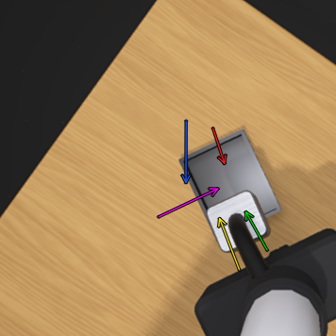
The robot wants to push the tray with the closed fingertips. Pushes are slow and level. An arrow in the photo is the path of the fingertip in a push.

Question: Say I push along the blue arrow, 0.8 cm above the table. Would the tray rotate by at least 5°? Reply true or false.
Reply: true
